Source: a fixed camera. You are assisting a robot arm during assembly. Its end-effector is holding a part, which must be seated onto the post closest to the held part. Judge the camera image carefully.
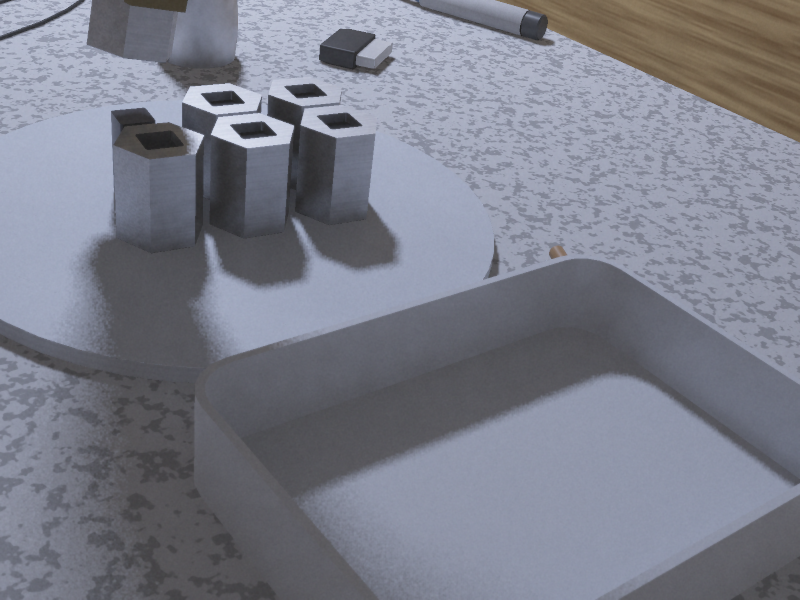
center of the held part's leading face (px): (129, 50)
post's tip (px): (133, 115)
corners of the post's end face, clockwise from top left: (110, 110), (145, 107), (156, 121), (120, 124)
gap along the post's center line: 21.9 mm
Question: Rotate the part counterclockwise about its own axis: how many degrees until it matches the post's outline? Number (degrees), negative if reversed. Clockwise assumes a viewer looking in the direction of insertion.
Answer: -3.9
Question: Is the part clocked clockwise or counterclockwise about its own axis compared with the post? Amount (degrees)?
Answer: 3.9° counterclockwise
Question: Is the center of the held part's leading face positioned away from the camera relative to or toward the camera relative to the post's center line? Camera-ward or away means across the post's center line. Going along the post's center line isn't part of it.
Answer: away
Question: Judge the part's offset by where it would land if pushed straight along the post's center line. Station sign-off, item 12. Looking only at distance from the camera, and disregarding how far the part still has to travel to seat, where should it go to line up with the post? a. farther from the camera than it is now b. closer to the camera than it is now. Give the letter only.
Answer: b
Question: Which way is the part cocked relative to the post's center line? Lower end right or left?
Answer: left
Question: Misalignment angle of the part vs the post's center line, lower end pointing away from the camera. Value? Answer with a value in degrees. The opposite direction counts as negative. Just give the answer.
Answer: -7.7
